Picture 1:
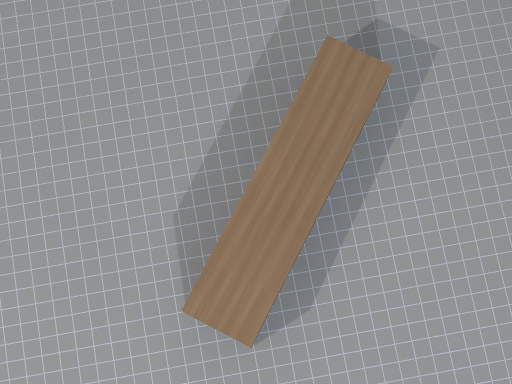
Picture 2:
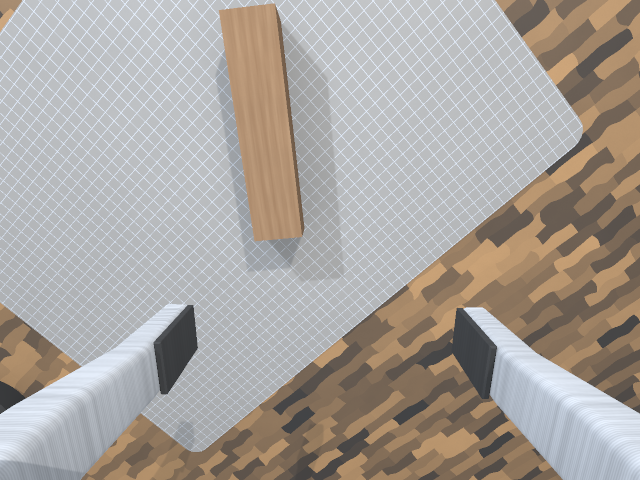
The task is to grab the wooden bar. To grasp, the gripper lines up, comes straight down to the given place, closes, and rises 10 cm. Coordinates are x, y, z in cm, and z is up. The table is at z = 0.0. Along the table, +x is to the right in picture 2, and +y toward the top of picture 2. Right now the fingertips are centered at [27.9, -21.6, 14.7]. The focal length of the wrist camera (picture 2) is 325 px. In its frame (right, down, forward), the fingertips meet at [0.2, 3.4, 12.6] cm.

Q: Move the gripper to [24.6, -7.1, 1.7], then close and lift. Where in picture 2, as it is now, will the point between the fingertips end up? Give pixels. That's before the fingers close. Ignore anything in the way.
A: [275, 31]

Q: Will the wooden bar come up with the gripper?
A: Yes

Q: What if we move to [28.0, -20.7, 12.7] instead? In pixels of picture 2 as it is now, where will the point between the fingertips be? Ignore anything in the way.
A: [327, 287]

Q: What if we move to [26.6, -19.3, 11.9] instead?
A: [296, 251]
